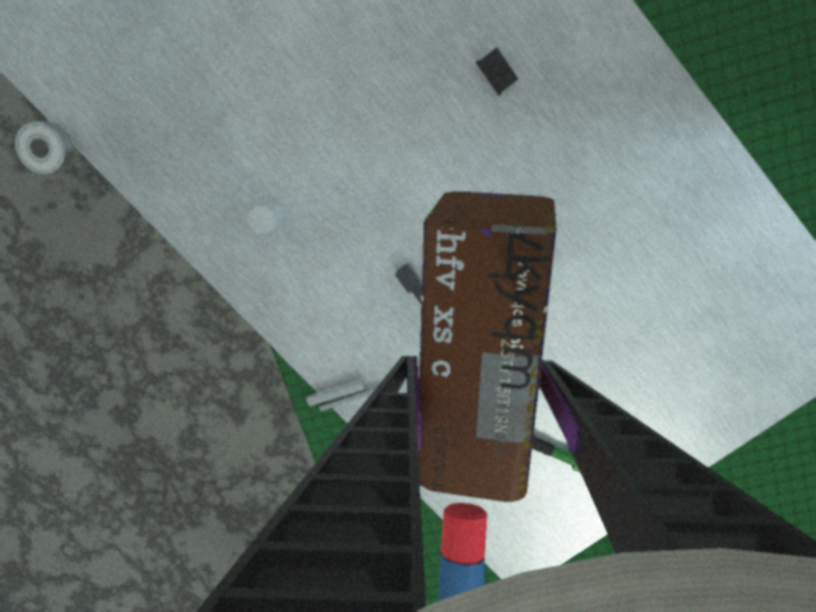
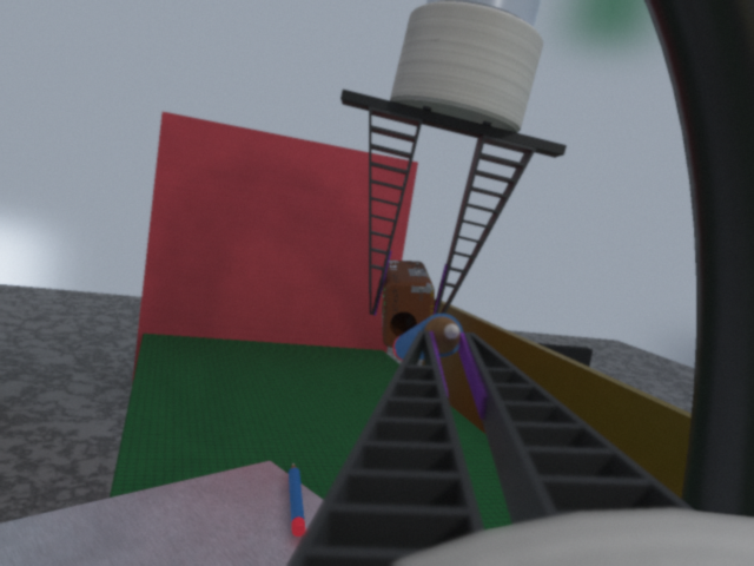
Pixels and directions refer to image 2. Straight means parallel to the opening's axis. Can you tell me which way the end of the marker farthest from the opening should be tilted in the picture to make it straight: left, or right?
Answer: Left

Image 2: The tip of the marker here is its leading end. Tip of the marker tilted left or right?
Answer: Left

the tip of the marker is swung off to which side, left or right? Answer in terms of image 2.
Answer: left

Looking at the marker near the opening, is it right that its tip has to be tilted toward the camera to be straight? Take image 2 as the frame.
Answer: Yes

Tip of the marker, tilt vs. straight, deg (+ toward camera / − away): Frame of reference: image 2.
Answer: -20°

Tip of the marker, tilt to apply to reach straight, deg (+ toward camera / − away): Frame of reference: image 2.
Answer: 20°

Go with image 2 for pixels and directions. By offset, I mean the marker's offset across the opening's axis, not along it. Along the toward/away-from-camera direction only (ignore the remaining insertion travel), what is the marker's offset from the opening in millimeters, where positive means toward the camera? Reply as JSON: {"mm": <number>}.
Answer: {"mm": -4.7}

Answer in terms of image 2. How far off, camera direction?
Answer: 4.7 mm too far from the camera.

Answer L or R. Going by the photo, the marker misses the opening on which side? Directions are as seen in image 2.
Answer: L

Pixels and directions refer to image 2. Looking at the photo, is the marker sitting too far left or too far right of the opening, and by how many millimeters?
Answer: Too far left, 0.8 mm

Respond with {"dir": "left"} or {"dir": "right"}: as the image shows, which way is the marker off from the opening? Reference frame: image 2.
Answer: {"dir": "left"}
